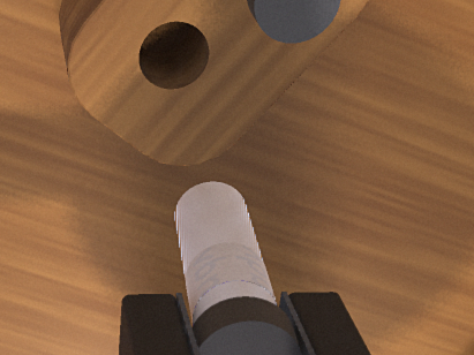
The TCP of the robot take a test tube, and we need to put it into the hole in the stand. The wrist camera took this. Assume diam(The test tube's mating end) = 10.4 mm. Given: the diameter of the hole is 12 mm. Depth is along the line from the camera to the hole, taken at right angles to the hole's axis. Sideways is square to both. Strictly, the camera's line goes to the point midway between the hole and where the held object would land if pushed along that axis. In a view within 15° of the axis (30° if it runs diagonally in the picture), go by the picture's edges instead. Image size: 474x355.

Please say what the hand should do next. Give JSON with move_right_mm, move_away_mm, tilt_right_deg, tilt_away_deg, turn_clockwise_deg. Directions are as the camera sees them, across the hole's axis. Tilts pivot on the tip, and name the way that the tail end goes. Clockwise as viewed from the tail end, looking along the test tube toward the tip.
{"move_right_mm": 3.4, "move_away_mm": -9.2, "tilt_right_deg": 3, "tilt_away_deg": 4, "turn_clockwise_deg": 0}
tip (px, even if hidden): (209, 211)
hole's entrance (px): (173, 55)
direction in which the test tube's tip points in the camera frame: [0.04, -0.51, 0.86]
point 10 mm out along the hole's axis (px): (183, 78)
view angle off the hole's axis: 23 deg
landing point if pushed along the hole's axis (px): (172, 110)
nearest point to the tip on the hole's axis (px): (212, 150)
